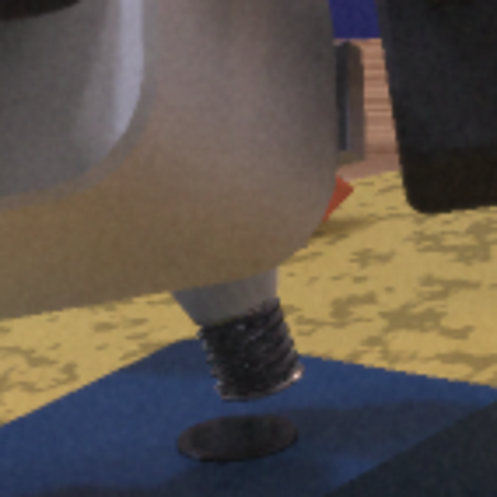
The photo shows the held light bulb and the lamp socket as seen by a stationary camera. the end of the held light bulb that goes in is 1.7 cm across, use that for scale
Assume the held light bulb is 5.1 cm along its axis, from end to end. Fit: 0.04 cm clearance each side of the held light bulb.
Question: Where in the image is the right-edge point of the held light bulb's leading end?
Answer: (302, 373)
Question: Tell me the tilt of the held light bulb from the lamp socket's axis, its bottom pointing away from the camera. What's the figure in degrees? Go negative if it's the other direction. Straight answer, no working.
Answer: -2
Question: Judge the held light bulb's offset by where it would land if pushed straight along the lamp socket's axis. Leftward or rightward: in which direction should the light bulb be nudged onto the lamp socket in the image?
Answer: Leftward
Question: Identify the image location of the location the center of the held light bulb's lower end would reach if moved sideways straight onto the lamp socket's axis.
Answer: (232, 403)
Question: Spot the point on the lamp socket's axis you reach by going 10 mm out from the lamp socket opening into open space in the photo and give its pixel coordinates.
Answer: (229, 384)
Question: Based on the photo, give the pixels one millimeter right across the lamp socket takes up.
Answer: 5.5
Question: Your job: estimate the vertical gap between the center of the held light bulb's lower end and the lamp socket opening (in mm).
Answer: 6.2
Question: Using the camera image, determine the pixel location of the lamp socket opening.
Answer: (236, 435)
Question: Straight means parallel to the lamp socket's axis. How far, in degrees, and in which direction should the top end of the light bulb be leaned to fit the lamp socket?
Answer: 11° to the right
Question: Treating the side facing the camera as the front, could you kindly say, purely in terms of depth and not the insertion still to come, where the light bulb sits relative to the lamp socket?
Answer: Behind it
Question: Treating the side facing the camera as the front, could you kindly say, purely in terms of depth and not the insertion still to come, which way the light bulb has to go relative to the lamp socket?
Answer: Toward the front
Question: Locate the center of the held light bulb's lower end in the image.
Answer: (262, 385)
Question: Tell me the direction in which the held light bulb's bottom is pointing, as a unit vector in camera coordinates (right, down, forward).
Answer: [0.35, 0.92, 0.18]
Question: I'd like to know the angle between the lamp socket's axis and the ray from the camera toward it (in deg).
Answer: 70
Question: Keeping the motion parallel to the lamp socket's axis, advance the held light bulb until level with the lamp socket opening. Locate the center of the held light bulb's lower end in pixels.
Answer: (266, 416)
